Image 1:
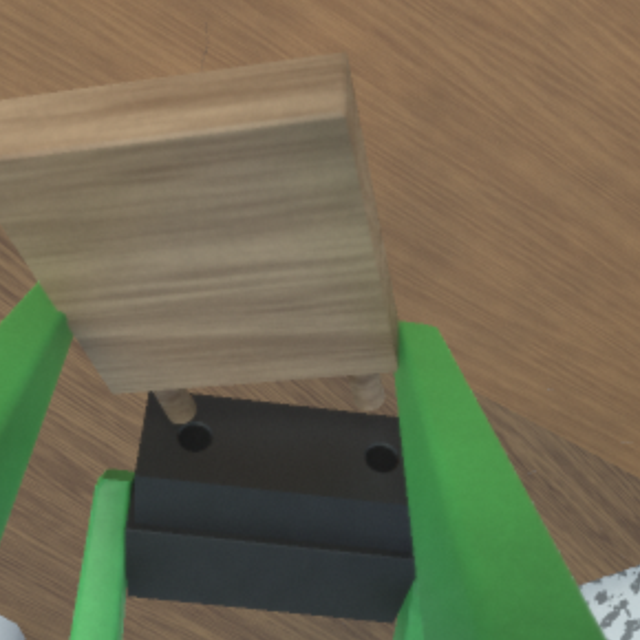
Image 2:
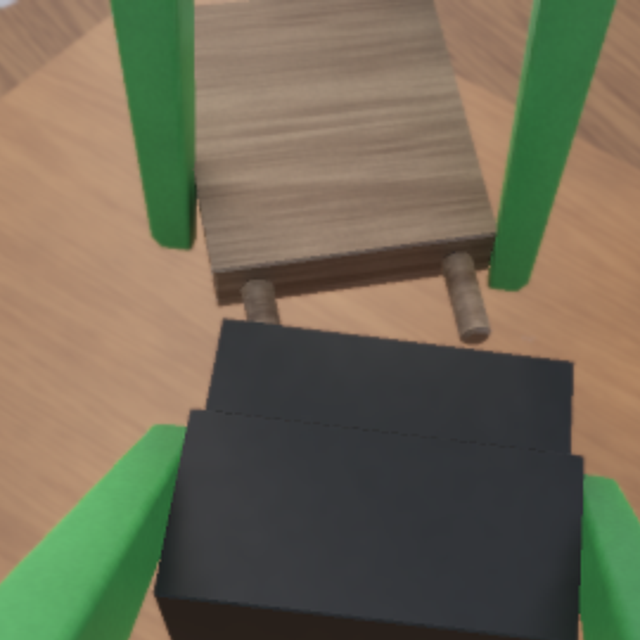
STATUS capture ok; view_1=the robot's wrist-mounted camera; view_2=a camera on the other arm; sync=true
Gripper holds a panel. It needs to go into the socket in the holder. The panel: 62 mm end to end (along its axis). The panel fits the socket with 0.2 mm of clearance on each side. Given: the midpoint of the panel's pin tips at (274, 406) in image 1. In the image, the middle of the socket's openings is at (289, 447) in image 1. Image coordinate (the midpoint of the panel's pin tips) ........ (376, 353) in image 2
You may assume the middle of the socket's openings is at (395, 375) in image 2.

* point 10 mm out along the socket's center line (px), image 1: (296, 411)
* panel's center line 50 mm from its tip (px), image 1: (183, 186)
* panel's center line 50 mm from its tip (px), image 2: (312, 78)
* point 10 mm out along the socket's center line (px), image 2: (402, 316)
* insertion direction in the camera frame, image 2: [-0.09, 0.91, -0.40]
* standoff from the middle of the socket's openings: 5.6 mm
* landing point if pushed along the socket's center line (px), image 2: (372, 386)
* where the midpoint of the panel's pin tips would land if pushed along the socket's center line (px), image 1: (271, 426)
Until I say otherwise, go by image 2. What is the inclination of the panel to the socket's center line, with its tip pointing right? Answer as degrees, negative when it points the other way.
+18
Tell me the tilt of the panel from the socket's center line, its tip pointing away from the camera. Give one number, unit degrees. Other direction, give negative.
+5
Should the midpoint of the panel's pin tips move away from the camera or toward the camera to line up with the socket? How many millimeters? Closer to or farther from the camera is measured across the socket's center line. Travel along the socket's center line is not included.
toward, 3.7 mm
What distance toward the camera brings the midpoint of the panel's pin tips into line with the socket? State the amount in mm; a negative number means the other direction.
+3.7
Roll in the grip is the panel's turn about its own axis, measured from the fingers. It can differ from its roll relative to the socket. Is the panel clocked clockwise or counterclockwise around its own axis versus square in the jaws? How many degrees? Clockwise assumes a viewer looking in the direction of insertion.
counterclockwise, 1°
